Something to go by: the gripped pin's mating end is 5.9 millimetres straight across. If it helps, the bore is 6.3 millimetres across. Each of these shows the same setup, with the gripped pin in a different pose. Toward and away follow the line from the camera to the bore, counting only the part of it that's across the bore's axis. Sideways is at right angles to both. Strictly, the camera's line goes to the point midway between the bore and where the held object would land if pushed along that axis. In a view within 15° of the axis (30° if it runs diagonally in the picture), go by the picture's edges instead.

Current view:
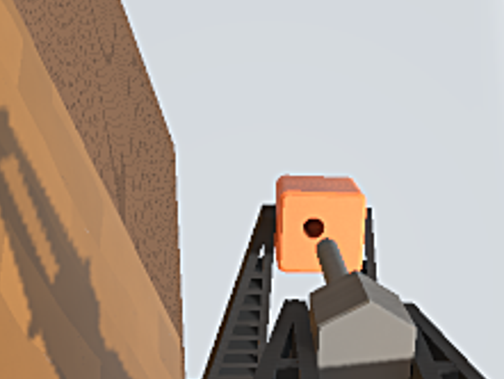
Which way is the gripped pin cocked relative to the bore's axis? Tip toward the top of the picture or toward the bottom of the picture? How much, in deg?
0 degrees
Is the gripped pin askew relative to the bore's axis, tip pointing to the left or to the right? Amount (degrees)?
0 degrees
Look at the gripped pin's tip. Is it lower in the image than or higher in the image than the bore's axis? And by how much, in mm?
1.4 mm higher

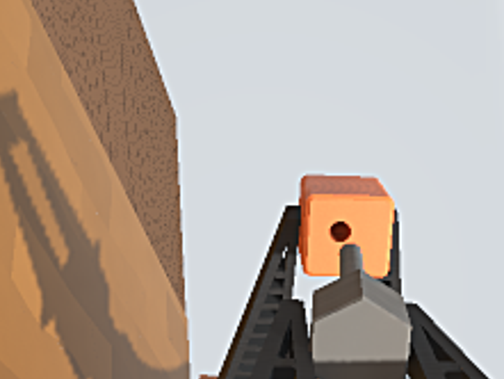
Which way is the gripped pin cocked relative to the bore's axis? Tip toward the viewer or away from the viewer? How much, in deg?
5 degrees away
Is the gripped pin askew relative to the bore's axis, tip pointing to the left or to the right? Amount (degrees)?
4 degrees right
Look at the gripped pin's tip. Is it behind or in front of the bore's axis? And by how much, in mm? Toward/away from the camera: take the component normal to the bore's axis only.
1.2 mm in front

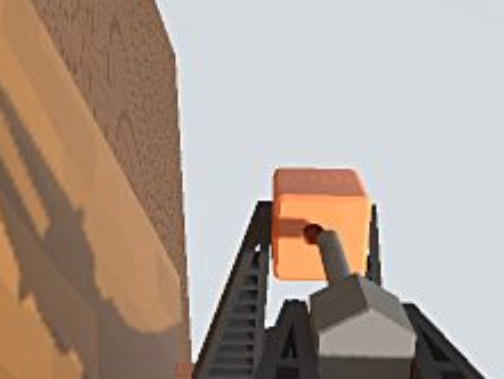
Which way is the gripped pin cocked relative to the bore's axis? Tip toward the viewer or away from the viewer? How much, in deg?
3 degrees away
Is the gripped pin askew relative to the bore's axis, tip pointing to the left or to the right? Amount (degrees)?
1 degree left
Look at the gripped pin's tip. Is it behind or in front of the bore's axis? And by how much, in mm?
0.9 mm in front
